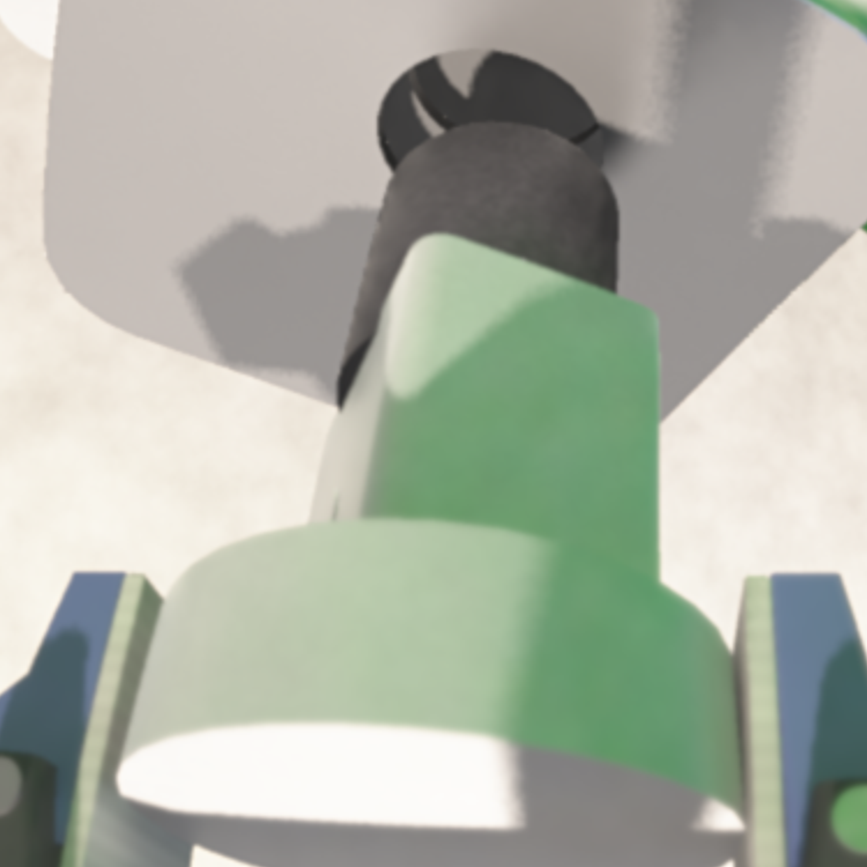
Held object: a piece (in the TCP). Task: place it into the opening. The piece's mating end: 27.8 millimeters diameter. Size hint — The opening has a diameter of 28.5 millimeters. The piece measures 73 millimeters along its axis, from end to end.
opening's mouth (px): (488, 144)
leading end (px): (501, 211)
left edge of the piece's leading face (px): (392, 188)
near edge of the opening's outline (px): (516, 54)
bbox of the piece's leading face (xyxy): [391, 122, 613, 290]
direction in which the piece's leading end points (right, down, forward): [0.01, -0.86, 0.51]
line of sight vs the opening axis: 40 degrees
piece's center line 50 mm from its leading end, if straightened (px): (404, 589)
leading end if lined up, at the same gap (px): (472, 193)
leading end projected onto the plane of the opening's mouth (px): (516, 162)
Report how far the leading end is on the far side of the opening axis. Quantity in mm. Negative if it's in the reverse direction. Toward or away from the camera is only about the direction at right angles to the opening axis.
+2
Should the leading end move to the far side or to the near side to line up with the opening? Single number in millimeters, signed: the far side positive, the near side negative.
-2
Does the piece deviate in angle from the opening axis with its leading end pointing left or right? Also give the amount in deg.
left, 5 degrees
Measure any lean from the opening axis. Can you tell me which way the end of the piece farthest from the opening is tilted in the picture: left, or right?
Right
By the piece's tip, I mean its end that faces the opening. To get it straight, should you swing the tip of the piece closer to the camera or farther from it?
closer
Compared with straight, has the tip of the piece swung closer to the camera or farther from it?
farther
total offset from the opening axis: 4 mm
